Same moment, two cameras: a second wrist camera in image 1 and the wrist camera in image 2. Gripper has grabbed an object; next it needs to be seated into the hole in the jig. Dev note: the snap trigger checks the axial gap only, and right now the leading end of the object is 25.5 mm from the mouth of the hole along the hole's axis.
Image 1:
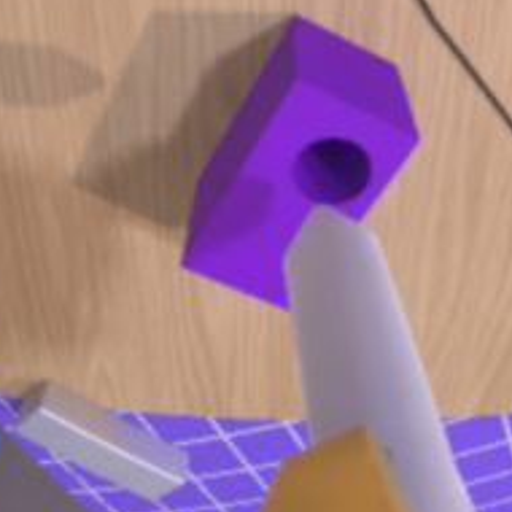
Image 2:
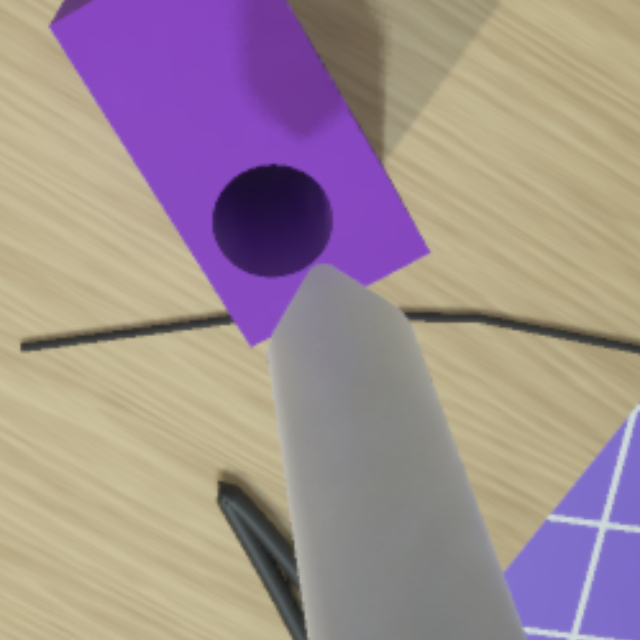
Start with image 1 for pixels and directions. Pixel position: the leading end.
(321, 214)
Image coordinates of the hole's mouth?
(332, 172)
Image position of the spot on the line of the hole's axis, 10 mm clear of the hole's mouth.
(333, 193)
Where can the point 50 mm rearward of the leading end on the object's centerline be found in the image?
(356, 355)
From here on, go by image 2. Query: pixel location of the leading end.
(323, 278)
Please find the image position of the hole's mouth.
(272, 221)
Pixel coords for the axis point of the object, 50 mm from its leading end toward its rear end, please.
(383, 517)
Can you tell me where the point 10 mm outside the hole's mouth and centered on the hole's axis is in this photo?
(277, 243)
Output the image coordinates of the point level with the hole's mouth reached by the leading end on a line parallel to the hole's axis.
(305, 216)
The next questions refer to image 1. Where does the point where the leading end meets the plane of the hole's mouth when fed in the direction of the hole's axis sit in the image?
(318, 158)
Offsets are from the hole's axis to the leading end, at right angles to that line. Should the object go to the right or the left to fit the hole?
It should go to the right.
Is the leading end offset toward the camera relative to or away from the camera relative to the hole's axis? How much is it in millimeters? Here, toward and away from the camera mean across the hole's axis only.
toward, 5.0 mm
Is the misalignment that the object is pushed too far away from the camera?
No
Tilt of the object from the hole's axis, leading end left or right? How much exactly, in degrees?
left, 6.2°
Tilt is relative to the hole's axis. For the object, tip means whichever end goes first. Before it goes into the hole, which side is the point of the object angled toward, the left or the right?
It's angled toward the left.
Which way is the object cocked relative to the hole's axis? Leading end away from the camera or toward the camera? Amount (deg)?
away, 4.0°
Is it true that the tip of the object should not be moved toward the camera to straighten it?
No
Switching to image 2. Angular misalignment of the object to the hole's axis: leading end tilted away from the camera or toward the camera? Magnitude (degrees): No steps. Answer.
toward, 7.3°
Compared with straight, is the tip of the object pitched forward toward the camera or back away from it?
The tip is pitched forward toward the camera.
